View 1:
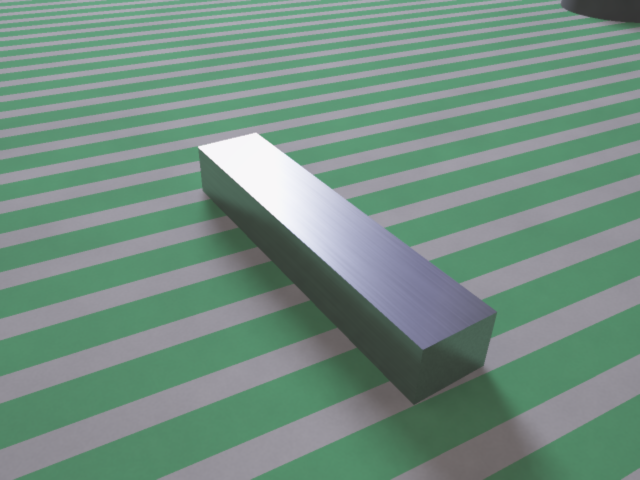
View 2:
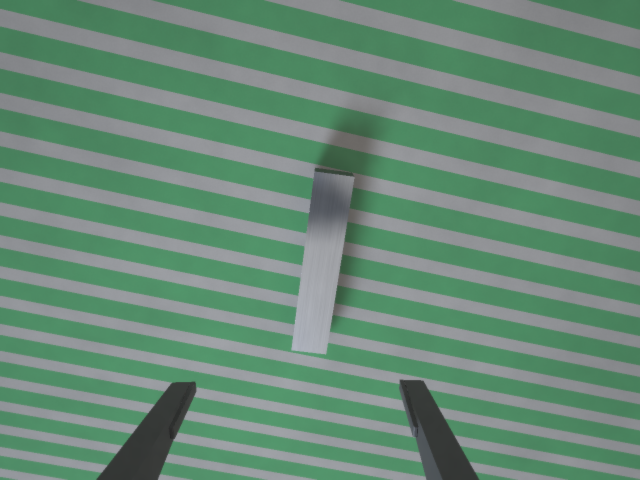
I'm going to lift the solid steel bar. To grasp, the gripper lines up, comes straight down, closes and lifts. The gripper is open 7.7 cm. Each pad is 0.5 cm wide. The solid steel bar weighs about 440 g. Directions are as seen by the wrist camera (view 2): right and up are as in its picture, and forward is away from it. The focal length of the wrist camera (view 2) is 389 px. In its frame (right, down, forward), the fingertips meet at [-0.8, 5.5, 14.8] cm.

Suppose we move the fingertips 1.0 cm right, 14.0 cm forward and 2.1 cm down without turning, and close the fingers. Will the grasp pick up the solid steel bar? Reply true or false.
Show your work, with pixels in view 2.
Open fingertips: [269, 342] and [374, 341]
Their height above the table: 0.2 cm
Way in: clear.
The fingers overlap it by 1.7 cm from their tips.
They meet a corner or a slope.
That's too steep for friction to hold.
Answer: false
